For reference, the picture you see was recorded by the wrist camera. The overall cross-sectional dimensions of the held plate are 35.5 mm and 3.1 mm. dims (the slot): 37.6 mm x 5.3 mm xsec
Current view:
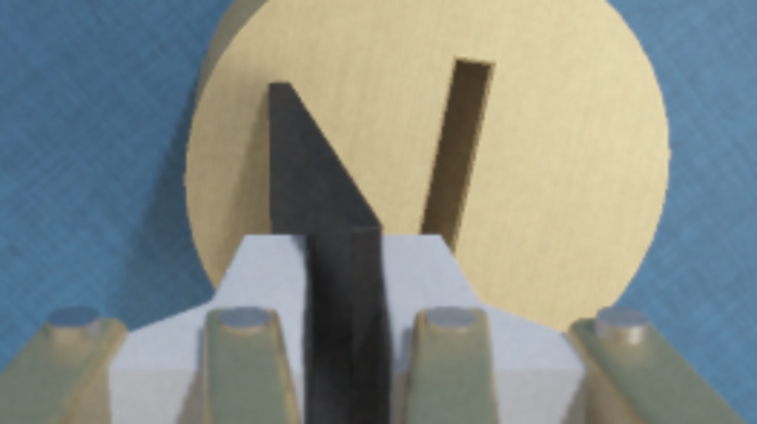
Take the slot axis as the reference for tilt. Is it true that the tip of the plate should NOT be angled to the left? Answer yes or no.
yes

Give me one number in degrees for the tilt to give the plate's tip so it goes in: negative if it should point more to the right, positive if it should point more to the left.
-6°

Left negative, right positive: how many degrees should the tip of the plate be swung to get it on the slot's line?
6°

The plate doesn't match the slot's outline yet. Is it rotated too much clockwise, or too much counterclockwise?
It's rotated too much counterclockwise.

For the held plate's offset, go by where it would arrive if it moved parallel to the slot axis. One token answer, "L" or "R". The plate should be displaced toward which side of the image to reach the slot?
R

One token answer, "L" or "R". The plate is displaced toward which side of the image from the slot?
L

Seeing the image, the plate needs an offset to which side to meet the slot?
The right

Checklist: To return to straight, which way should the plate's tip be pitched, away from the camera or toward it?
The tip should be pitched 3° away from the camera.

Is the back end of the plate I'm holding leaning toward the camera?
No.
